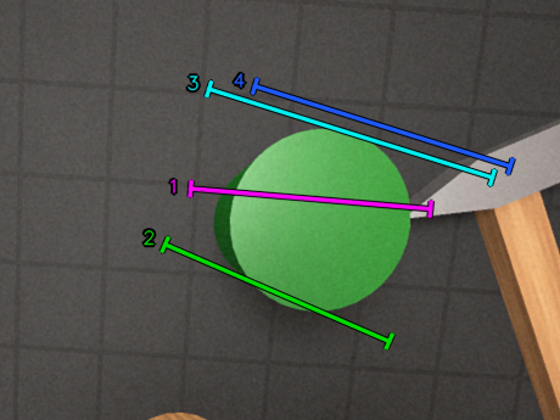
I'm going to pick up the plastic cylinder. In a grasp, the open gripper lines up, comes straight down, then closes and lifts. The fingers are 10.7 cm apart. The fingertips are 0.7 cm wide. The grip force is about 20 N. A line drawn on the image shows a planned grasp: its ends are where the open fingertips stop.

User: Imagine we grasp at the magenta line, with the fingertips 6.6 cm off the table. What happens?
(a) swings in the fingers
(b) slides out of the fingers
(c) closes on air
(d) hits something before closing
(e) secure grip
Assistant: e
